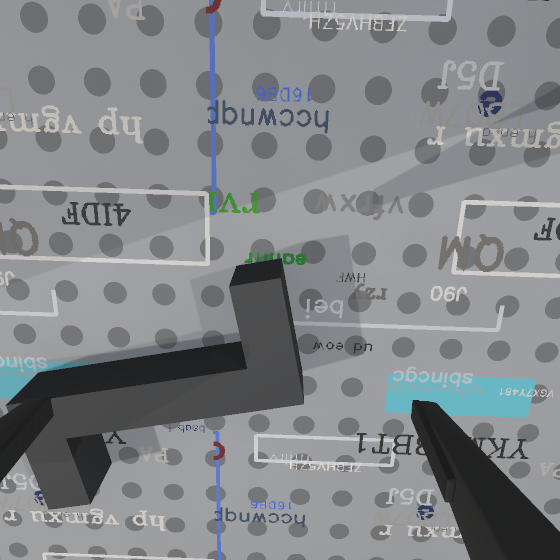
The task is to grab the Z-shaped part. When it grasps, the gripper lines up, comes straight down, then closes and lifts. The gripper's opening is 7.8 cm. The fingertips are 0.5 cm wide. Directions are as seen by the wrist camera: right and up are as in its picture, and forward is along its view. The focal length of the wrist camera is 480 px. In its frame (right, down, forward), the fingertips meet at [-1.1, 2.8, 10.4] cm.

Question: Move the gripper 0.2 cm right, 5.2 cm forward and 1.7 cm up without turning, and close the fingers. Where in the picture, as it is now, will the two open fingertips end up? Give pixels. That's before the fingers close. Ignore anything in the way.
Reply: [133, 312] and [373, 313]

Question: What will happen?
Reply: The fingers miss it, and close on air.

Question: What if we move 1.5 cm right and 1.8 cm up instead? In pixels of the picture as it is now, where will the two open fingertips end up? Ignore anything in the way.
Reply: [123, 323] and [482, 324]

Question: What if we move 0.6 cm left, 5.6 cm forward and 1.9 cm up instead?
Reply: [113, 305] and [345, 305]

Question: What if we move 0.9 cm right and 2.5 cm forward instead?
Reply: [130, 381] and [419, 383]

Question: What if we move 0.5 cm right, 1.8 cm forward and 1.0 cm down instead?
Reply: [105, 426] and [410, 429]
